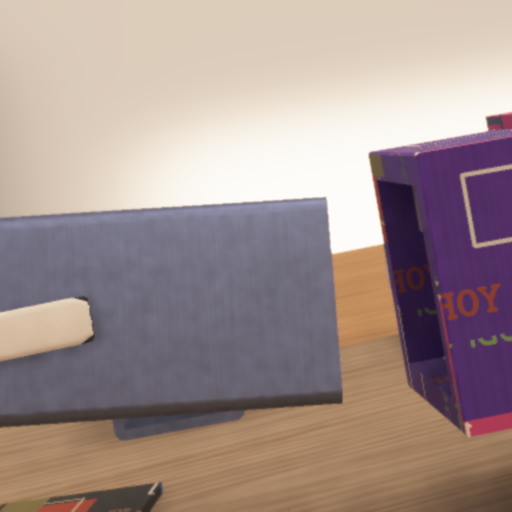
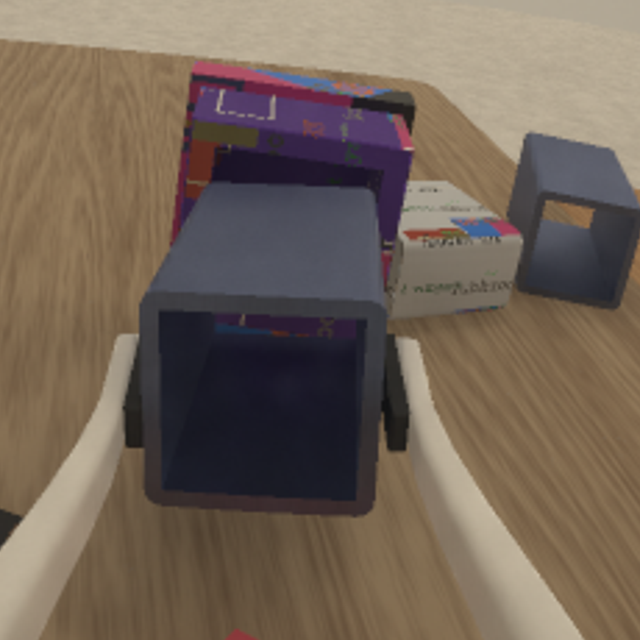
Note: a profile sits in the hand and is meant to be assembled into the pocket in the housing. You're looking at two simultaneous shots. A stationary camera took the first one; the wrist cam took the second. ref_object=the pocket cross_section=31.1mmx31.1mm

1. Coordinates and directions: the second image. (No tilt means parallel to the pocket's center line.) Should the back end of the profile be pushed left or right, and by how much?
Right, 3°
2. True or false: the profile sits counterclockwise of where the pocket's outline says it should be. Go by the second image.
True.
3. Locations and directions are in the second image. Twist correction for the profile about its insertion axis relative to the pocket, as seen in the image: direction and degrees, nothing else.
clockwise 7°
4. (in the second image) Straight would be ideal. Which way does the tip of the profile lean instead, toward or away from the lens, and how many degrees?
Away from the lens, 7°
